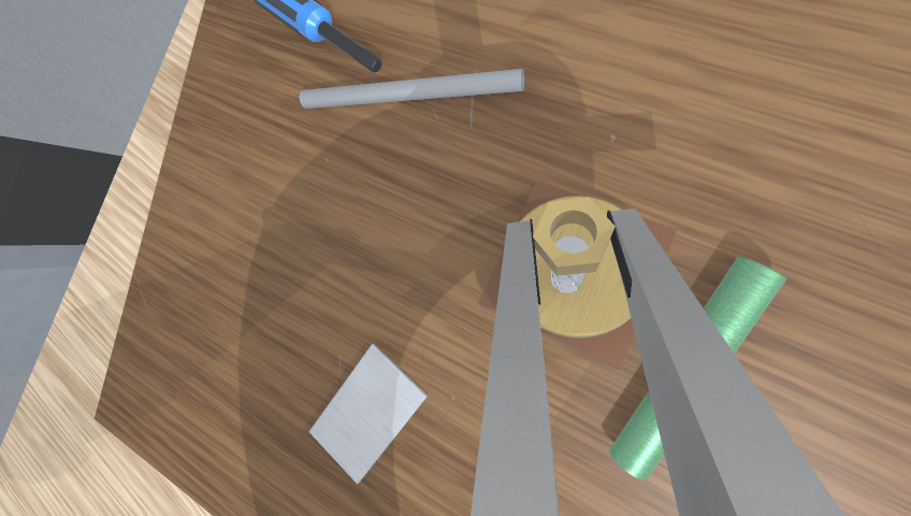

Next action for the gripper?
It's lined up and straight, so guide it straight on.

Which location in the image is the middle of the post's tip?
(570, 252)

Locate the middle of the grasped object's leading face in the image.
(571, 243)

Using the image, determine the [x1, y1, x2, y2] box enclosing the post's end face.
[551, 235, 589, 270]

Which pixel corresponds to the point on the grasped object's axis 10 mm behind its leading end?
(573, 231)

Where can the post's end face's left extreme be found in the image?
(551, 250)

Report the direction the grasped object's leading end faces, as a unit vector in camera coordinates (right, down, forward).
[0.20, 0.28, 0.94]

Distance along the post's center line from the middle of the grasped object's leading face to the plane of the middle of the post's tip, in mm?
9.1 mm

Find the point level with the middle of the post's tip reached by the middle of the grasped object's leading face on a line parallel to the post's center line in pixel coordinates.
(570, 252)

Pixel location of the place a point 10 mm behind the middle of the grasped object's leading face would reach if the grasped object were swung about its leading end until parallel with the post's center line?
(573, 231)
